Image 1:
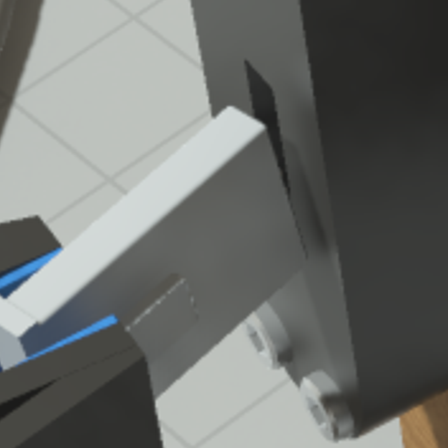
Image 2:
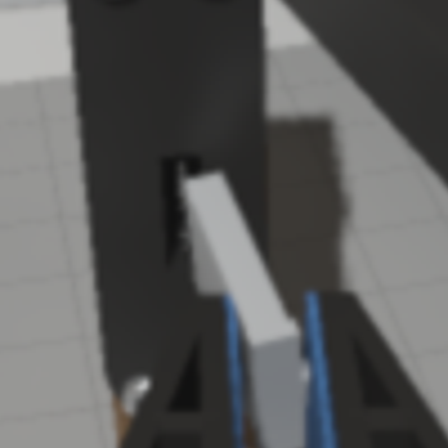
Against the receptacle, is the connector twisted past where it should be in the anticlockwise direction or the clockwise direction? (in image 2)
anticlockwise
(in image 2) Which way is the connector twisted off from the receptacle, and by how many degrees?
Counterclockwise, 3.3°
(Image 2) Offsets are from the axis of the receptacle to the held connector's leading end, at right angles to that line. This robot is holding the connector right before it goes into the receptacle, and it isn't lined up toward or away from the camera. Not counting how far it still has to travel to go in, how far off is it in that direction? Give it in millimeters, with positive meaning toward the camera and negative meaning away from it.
-0.9 mm
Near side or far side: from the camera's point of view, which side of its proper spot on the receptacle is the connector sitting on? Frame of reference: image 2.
Far side
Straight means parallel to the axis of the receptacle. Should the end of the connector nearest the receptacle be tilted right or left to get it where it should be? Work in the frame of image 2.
right
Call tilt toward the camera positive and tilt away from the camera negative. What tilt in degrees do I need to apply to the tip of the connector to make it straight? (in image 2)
-4.0°
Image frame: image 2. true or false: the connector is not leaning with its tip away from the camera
true
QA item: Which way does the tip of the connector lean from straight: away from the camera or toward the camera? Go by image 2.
The tip leans 4.0° toward the camera.
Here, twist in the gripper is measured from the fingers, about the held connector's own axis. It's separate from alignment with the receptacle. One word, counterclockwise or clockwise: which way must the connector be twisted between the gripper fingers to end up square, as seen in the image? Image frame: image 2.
clockwise
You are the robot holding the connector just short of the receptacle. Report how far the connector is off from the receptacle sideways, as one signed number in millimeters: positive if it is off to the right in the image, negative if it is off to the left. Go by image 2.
+2.8 mm
